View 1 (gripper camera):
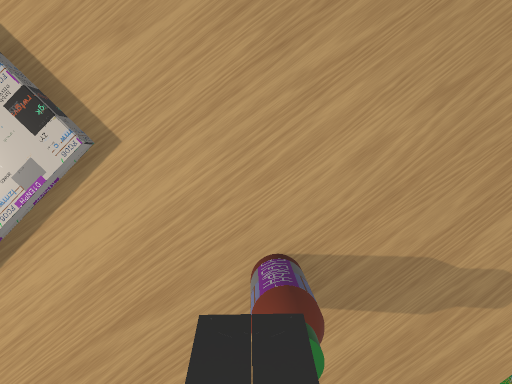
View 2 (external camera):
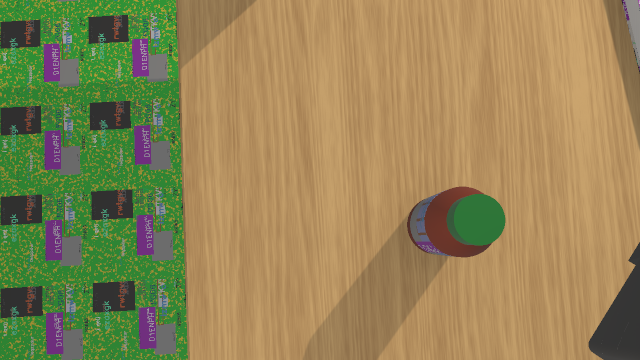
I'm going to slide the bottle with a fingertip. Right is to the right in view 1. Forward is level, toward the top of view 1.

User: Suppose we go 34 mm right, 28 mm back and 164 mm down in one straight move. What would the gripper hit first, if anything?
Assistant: The bottle
